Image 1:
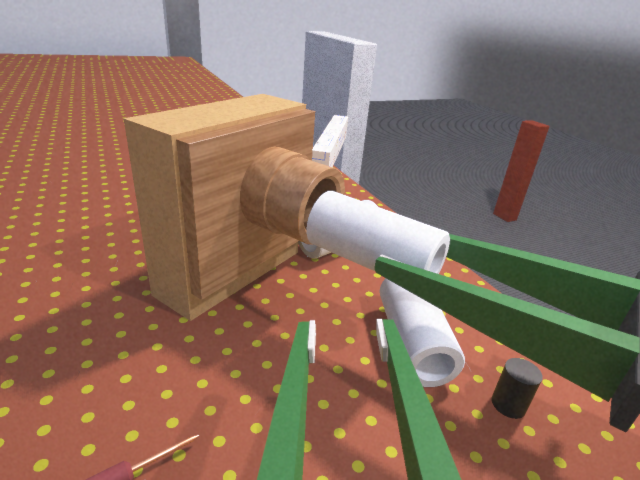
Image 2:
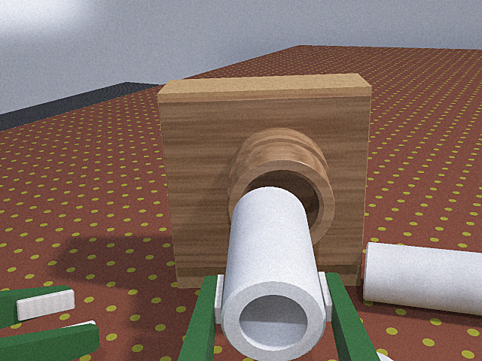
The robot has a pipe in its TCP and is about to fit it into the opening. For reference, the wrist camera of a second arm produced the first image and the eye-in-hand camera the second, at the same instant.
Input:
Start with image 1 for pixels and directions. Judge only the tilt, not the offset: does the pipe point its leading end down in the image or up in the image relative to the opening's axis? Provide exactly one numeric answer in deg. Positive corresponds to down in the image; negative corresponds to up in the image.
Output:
0
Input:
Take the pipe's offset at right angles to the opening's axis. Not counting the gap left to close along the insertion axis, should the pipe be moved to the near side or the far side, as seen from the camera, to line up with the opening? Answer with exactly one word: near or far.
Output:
far
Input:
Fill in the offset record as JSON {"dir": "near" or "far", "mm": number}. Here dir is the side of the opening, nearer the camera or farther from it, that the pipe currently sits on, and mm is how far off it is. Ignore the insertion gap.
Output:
{"dir": "near", "mm": 3.4}
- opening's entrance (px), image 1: (323, 207)
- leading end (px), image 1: (323, 217)
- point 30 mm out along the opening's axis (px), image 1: (363, 222)
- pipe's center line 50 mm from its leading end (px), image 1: (395, 246)
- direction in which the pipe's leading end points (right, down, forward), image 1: [-0.81, -0.35, 0.47]
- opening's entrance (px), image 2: (281, 209)
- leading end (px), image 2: (269, 220)
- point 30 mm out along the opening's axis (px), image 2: (284, 239)
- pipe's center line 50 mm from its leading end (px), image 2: (271, 280)
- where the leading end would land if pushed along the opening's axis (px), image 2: (268, 216)
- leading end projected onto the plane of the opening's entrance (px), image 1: (317, 215)
